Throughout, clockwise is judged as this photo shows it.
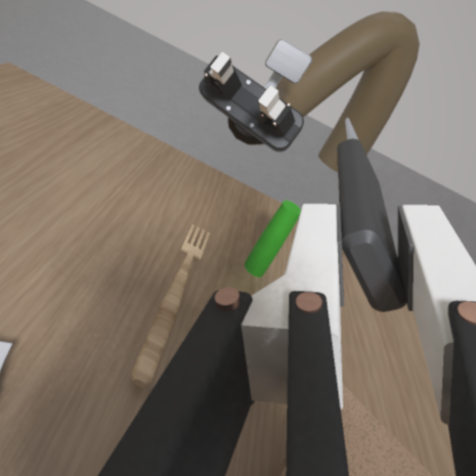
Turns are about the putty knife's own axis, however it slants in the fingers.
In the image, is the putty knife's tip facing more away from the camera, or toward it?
away
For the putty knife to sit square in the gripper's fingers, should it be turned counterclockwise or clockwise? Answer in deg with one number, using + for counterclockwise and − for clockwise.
-21
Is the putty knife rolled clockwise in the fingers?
no
